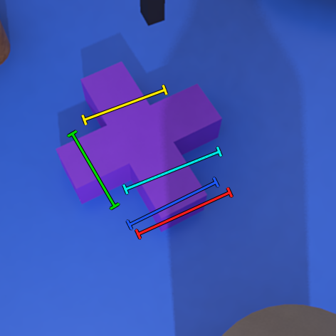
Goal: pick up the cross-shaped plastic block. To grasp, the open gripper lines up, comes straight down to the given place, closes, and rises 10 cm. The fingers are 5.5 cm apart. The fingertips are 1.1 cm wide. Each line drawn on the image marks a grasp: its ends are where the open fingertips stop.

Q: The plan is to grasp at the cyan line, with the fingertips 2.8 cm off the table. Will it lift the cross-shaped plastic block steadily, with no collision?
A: No
